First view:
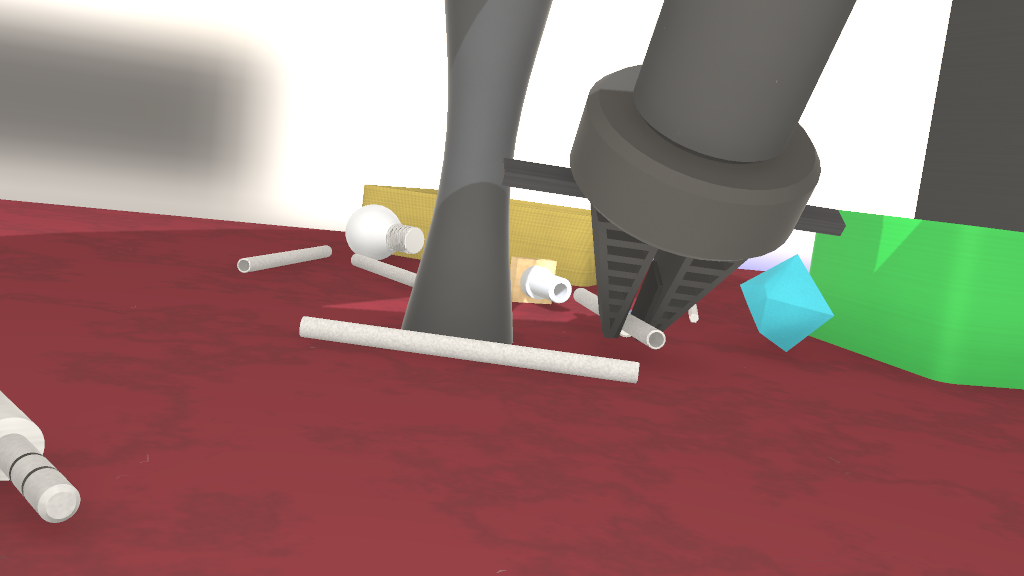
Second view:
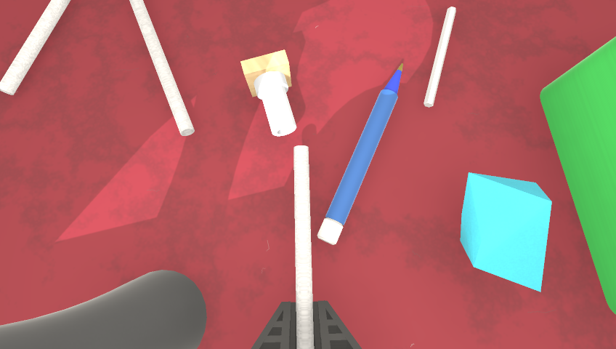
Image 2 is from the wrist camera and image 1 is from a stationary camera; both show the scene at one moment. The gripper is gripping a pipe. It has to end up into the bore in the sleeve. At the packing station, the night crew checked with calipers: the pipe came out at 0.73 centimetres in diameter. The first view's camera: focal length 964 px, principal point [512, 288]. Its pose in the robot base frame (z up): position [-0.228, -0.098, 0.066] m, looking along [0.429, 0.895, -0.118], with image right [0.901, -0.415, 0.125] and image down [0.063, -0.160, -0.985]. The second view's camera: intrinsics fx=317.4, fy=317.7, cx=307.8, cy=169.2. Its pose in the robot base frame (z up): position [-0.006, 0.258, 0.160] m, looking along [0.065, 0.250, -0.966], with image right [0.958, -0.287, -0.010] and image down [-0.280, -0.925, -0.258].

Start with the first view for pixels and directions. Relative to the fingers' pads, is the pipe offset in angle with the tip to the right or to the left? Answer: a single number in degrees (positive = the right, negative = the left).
0
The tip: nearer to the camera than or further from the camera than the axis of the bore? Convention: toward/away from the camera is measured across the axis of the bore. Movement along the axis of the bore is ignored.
Further
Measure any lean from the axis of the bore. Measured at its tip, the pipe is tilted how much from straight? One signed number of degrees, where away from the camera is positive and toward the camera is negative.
+15°
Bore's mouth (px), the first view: [560, 290]
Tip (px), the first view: [580, 295]
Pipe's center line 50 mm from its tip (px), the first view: [607, 311]
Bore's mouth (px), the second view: [284, 130]
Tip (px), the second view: [301, 147]
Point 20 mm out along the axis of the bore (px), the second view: [295, 167]
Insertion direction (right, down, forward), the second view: [-0.29, -0.92, 0.25]
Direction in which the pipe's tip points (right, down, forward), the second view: [-0.03, -0.96, 0.26]
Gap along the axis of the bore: 0.011 m
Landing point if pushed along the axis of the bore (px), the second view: [294, 128]
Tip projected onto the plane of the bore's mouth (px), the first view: [570, 291]
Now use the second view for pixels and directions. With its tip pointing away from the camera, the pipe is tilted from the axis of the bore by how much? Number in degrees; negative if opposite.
+1
